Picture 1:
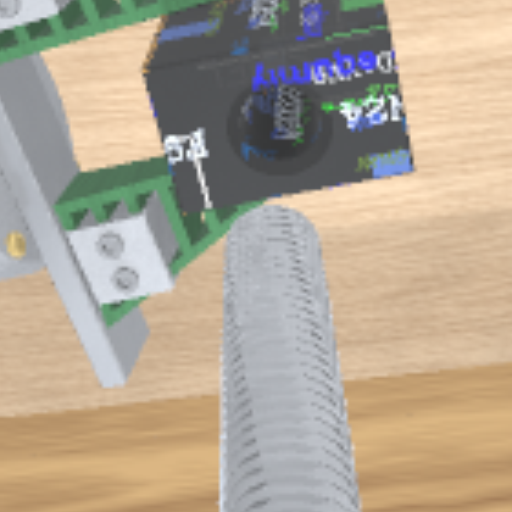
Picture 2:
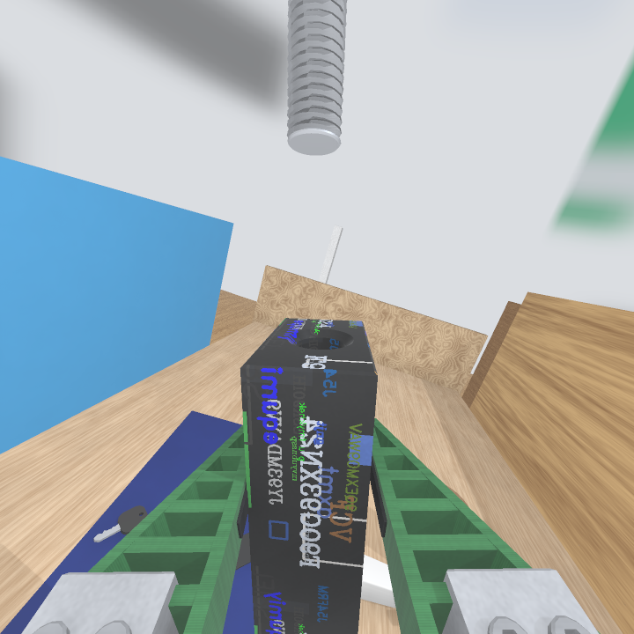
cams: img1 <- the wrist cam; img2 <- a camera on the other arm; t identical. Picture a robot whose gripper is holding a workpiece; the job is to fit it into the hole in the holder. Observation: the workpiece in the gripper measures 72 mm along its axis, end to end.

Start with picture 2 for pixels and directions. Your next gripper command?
Swing the workpiece's tail end 3 degrees towards the camera, pivoting on its leading end. Shift the workpiece 2 mm right and 1 mm towards the camera. Then guide it straight in.
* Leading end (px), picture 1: [272, 246]
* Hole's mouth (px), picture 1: [279, 128]
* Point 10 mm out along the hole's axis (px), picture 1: [278, 153]
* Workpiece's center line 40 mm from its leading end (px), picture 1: [286, 456]
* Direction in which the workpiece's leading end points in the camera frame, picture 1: [-0.05, -0.42, 0.91]
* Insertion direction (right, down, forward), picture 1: [0.01, -0.42, 0.91]
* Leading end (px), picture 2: [314, 145]
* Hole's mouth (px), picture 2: [320, 337]
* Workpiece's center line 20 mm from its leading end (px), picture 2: [316, 38]
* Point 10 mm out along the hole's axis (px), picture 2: [321, 299]
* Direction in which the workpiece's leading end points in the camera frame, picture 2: [-0.03, 0.98, 0.18]
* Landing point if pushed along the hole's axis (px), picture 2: [311, 337]
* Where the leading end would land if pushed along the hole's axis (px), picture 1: [279, 113]
